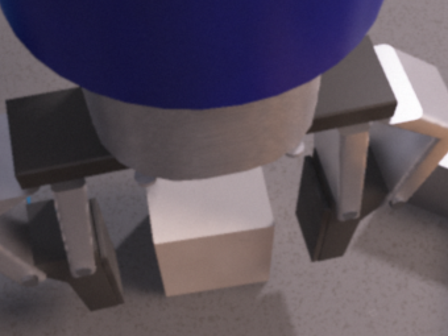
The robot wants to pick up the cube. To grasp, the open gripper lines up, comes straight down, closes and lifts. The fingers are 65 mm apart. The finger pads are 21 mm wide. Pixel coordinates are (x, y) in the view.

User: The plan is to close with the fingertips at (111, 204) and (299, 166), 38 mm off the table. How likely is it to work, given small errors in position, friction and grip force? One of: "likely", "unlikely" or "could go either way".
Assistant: could go either way
